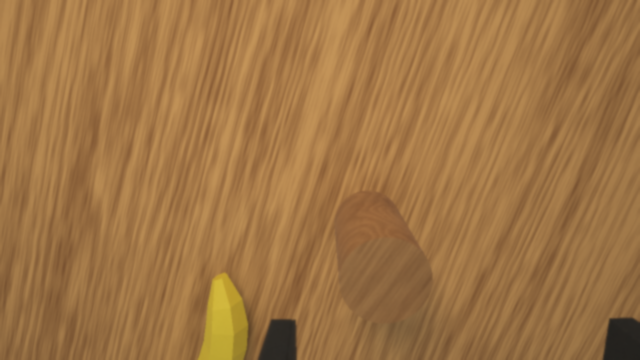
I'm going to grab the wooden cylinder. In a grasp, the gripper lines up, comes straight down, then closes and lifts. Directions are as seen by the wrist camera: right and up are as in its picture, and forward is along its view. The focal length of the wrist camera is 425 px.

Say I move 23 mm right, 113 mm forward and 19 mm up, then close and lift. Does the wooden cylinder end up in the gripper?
No.

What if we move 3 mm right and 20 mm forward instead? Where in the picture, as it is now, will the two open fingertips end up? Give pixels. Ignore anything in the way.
(311, 331) and (569, 330)

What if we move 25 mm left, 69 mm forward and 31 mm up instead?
(245, 216) and (432, 215)

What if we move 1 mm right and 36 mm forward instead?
(306, 314) and (535, 313)

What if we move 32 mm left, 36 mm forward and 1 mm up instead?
(208, 313) and (437, 312)

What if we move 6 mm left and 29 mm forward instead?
(283, 321) and (524, 320)
